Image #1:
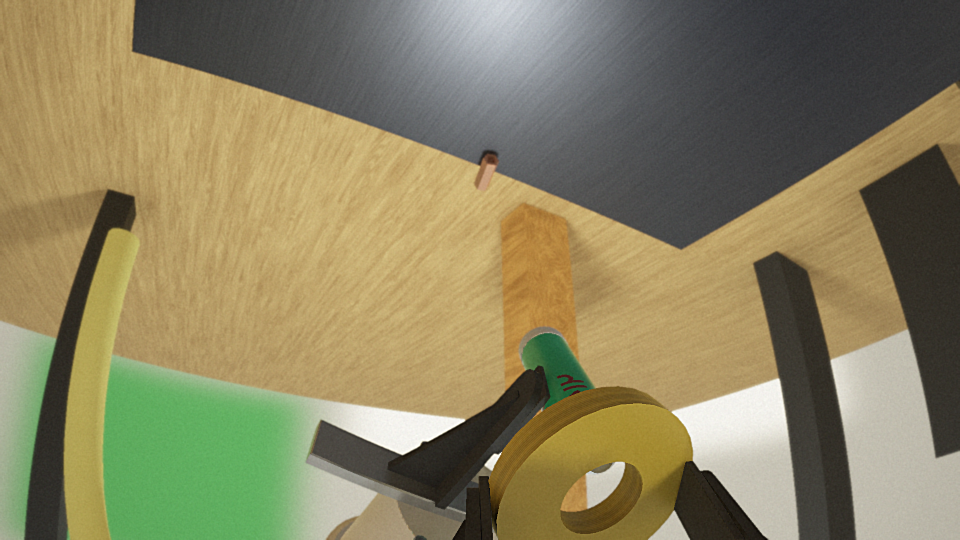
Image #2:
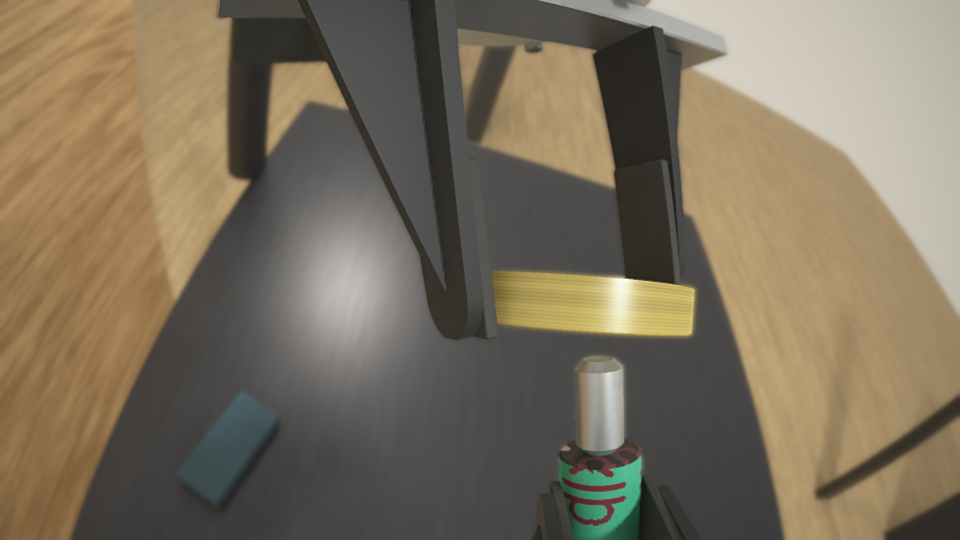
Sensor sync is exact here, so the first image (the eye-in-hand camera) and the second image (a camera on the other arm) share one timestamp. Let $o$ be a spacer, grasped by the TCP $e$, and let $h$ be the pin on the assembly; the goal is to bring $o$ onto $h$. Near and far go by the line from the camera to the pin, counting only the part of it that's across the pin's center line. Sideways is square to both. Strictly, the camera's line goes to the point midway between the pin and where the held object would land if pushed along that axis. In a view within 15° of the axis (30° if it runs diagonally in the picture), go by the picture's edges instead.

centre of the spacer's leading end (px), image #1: (586, 478)
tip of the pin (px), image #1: (600, 463)
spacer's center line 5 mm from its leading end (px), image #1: (596, 490)
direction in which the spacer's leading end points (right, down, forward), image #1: [-0.26, -0.23, 0.94]
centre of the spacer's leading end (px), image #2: (569, 325)
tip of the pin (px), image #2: (598, 358)
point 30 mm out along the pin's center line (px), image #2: (590, 209)
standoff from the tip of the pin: 7 mm
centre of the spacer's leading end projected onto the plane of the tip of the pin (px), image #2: (571, 362)
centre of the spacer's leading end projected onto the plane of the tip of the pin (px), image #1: (578, 460)
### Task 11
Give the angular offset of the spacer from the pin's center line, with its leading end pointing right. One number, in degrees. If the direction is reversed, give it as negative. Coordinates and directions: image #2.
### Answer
-7.3
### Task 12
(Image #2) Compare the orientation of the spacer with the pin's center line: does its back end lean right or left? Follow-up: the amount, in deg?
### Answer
right, 7.3°
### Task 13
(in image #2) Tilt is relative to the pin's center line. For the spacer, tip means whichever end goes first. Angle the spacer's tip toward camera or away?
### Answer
away
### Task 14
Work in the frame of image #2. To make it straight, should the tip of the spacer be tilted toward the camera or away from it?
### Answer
The tip should be tilted 6.9° away from the camera.
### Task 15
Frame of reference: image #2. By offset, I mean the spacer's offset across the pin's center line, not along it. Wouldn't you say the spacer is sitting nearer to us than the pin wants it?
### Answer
Yes
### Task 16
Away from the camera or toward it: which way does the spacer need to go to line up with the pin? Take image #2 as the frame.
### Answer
away
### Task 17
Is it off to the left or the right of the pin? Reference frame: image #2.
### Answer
left
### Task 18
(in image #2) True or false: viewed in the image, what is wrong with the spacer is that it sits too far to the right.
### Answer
False
